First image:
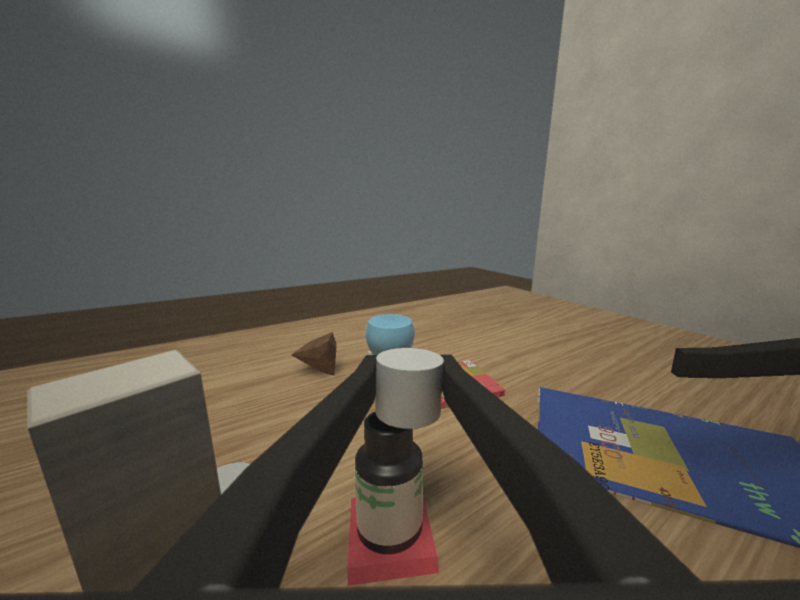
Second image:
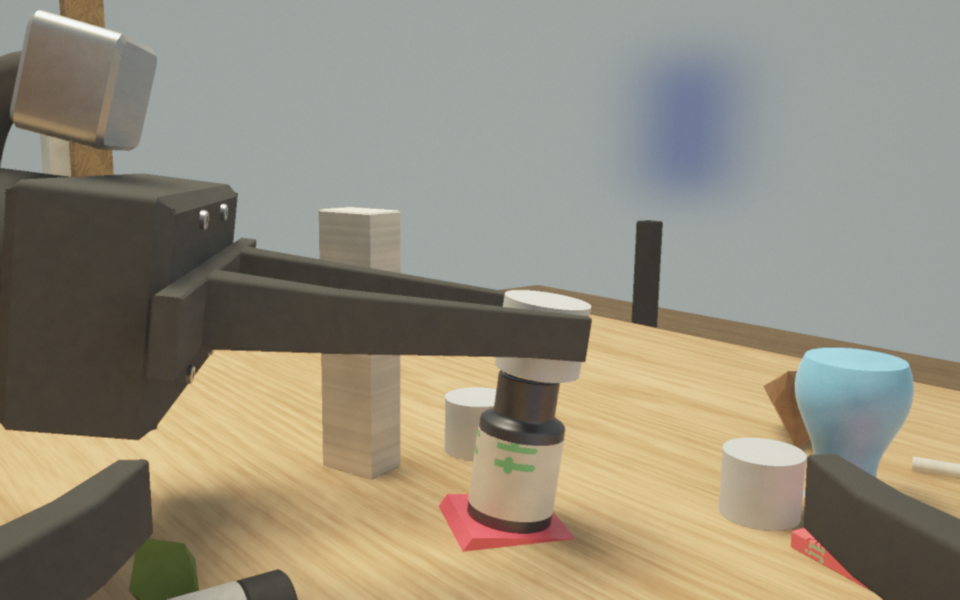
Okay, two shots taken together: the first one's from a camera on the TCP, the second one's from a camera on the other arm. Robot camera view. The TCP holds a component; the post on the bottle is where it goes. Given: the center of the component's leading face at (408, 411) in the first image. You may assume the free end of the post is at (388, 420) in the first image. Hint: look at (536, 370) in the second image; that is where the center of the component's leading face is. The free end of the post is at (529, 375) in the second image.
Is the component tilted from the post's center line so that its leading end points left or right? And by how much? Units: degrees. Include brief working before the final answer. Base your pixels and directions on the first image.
Leading end at (408, 411)
20 mm back along its center line: (409, 363)
If it were straight, that would be at (407, 363)
The difference has a component of 1.9 px right
At about 2.51 px/mm, that's 1.9 / 2.51 = 0.8 mm
Its back end leans asin(0.8 / 20) = 2° that way, so its leading end points left
Answer: 2° left
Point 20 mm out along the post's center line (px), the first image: (388, 373)
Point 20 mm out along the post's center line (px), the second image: (538, 314)
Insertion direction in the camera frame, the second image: [-0.13, 0.98, 0.14]
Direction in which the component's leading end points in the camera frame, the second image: [-0.14, 0.97, 0.18]
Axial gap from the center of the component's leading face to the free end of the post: 3.8 mm
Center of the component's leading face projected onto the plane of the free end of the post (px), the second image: (535, 381)
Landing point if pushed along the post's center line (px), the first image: (408, 419)

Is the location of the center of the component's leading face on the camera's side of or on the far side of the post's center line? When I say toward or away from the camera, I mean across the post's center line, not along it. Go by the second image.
Camera's side

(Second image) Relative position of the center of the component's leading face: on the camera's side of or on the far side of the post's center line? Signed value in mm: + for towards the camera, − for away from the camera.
7.7
